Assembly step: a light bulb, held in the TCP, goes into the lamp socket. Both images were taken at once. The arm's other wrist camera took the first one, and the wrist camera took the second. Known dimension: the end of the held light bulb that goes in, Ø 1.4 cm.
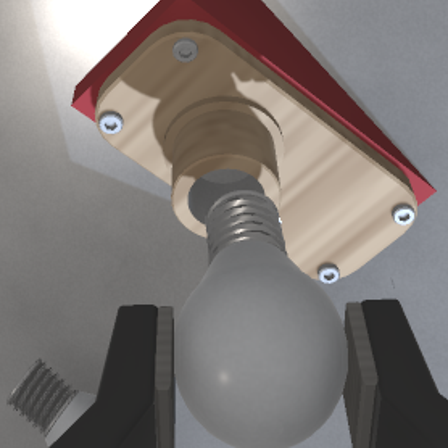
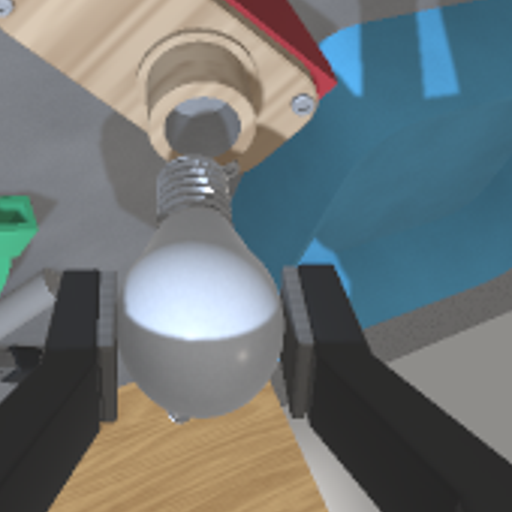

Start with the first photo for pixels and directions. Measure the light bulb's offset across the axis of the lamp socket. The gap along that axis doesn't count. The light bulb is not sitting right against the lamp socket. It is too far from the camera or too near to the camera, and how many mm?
Too near to the camera, by 4.1 mm.

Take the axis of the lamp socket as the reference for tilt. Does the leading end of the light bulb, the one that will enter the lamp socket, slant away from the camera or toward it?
away

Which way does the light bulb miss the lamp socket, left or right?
right

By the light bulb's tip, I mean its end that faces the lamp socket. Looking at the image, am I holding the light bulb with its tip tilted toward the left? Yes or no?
Yes
